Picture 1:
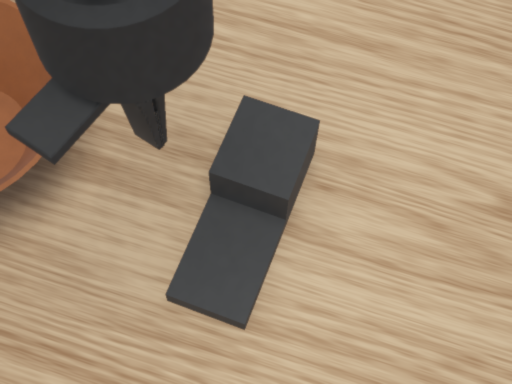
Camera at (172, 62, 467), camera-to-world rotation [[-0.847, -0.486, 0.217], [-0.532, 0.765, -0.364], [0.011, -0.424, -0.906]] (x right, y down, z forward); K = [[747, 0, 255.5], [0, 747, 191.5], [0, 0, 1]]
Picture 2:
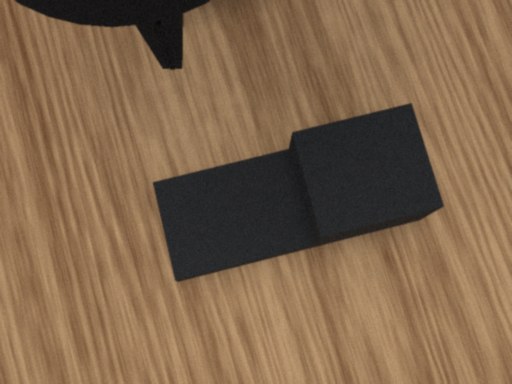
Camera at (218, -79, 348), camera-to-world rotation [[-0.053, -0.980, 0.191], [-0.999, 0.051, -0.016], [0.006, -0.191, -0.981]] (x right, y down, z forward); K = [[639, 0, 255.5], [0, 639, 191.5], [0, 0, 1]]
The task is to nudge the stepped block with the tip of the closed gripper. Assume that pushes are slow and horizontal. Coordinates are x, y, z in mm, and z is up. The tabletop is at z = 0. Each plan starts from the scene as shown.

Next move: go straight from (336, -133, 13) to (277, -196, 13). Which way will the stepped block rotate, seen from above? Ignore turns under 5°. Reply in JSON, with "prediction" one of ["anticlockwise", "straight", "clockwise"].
{"prediction": "clockwise"}

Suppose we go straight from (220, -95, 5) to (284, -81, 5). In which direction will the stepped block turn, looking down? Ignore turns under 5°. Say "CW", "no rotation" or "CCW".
CW

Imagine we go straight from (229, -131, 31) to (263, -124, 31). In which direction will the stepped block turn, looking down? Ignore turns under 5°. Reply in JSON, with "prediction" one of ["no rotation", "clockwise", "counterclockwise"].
{"prediction": "no rotation"}

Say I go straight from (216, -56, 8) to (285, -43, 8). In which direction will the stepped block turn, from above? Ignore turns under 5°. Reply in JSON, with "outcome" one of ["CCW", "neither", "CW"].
{"outcome": "CW"}

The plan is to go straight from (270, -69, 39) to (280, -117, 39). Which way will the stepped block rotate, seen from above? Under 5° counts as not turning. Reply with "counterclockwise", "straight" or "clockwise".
straight

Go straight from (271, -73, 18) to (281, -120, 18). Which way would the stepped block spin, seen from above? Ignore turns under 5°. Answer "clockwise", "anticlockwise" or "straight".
straight

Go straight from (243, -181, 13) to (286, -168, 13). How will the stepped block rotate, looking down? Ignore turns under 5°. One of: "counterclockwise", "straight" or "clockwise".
counterclockwise
